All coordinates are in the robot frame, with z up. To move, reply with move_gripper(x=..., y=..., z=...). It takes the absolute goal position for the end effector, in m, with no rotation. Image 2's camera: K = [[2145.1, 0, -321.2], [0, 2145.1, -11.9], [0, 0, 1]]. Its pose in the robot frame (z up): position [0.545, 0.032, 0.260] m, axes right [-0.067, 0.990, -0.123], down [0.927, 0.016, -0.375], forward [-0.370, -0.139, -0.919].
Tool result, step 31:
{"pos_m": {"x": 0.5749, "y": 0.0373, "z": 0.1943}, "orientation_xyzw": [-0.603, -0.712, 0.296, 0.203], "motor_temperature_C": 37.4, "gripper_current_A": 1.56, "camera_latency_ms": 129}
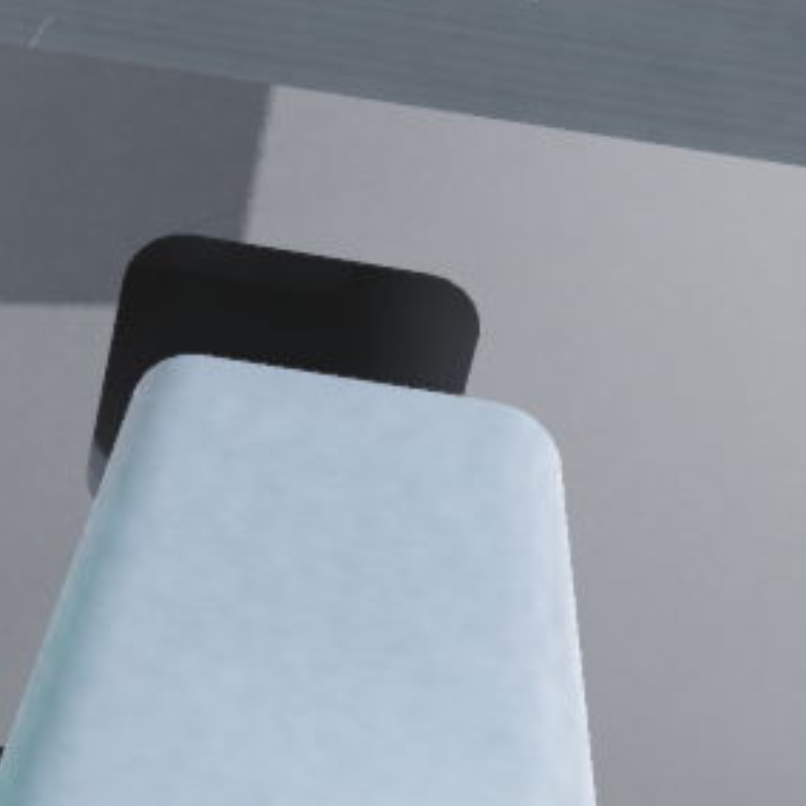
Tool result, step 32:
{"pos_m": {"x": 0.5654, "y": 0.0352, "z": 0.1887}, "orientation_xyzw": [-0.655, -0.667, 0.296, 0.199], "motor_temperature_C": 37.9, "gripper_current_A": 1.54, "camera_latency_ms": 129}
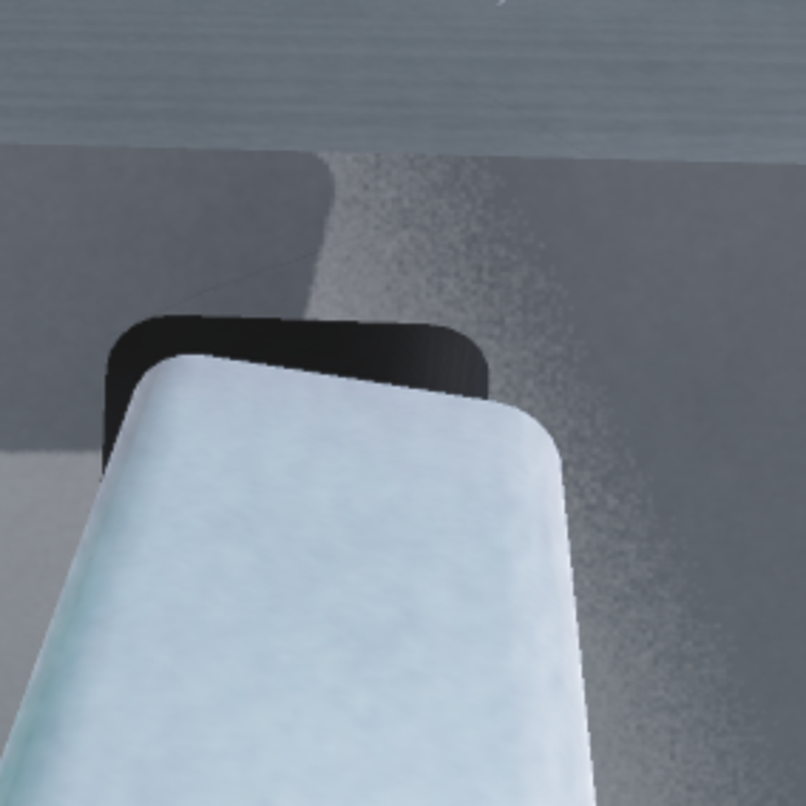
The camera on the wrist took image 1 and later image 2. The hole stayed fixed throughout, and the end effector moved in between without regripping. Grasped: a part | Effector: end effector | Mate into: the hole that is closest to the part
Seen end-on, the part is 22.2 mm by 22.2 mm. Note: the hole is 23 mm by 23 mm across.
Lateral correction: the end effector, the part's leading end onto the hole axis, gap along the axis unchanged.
move_gripper(x=0.5696, y=0.0356, z=0.1847)
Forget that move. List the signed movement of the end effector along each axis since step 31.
{"x": -0.0095, "y": -0.0021, "z": -0.0056}
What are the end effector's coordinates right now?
{"x": 0.5654, "y": 0.0352, "z": 0.1887}
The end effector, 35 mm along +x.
move_gripper(x=0.6004, y=0.0352, z=0.1887)
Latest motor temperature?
37.9 C
